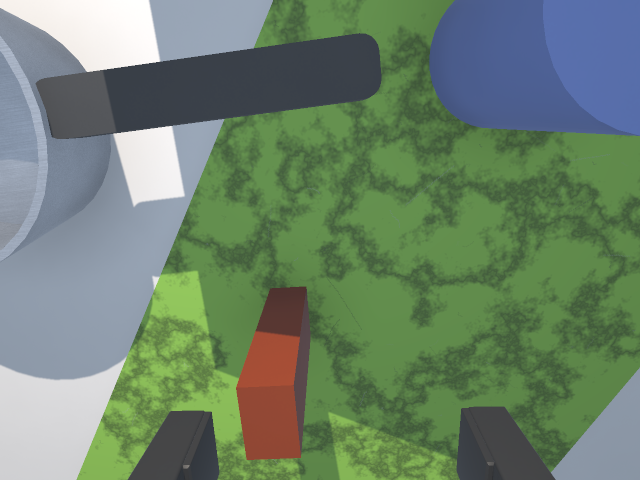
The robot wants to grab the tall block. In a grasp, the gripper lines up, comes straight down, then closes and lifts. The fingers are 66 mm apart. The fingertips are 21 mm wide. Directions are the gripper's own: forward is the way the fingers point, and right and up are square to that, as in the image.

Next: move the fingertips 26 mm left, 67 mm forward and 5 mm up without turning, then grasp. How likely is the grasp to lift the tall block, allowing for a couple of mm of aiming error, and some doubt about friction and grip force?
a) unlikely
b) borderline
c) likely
a
